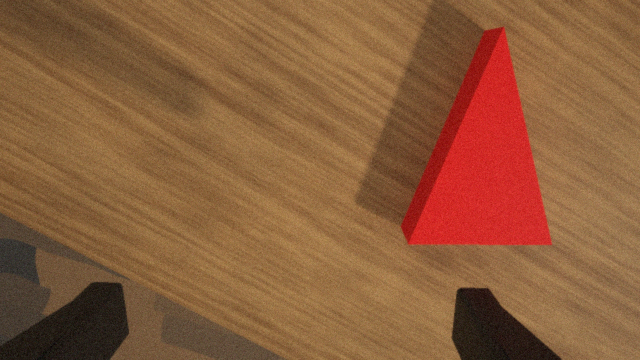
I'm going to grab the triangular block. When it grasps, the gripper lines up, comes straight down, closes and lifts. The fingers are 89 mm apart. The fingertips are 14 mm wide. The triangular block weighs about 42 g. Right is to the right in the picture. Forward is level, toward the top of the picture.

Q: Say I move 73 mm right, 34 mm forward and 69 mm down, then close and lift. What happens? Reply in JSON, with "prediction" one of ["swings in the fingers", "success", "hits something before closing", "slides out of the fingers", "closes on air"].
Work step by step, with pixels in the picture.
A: Open fingertips: (371, 141) and (592, 143)
Their height above the table: 8 mm
Way in: clear.
The fingers overlap it by 11 mm from their tips.
Width at the pads: 34 mm
Once gripped, the pads press on it about 20° from head-on.
Weight: about 42 g
Center of mass: (478, 172), 12 mm horizontally from the middle of where it's gripped
The pads can hold that.
Answer: {"prediction": "success"}

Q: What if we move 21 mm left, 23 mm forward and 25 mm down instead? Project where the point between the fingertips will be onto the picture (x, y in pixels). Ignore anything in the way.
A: (228, 202)

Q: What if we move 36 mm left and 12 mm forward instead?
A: (154, 270)

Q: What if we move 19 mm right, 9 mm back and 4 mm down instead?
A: (358, 330)

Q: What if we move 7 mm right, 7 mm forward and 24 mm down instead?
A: (318, 249)
